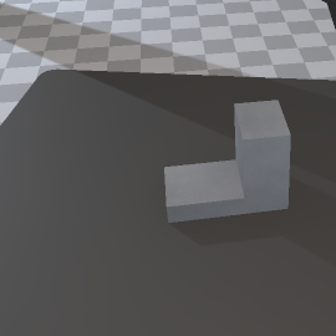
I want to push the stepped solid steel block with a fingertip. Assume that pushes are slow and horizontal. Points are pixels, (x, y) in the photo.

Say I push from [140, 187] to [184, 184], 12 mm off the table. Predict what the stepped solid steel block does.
It slides along with almost no turn.
